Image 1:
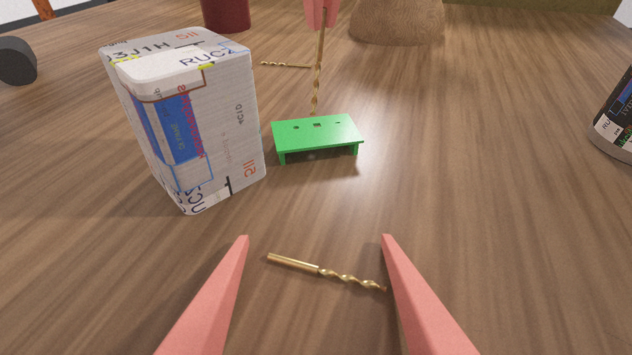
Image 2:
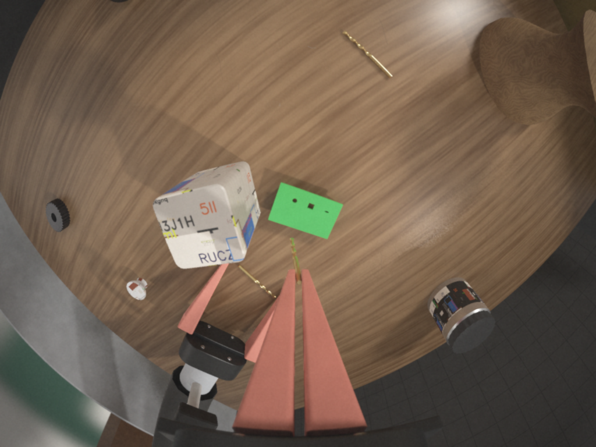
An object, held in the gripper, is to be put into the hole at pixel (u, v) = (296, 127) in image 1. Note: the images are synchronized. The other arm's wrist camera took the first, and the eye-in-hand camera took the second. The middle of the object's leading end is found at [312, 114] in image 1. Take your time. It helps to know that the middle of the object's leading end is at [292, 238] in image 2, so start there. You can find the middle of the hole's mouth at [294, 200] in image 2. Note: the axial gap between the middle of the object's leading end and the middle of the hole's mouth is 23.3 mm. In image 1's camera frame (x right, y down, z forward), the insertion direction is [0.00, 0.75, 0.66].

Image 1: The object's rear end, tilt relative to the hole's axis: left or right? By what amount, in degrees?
Right, 5 deg
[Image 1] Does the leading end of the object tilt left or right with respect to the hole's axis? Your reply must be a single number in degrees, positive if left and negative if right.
5
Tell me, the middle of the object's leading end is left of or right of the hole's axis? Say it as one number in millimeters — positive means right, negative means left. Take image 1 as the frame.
11
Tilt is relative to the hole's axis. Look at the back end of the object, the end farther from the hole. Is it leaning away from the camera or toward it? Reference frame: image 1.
Away
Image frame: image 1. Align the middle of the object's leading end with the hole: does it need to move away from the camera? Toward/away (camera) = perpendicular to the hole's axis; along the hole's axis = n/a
Yes
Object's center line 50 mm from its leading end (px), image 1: [321, 25]
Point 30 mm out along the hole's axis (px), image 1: [294, 87]
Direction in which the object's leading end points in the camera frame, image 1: [-0.09, 0.78, 0.62]
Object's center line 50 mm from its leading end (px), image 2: [298, 274]
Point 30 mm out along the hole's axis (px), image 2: [294, 213]
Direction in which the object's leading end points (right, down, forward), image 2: [-0.10, -0.42, 0.90]
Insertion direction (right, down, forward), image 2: [0.00, -0.41, 0.91]
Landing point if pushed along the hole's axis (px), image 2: [292, 226]
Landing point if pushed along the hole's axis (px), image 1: [312, 146]
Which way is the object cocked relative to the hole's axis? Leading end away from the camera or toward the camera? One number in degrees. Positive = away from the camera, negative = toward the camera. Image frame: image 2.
-1
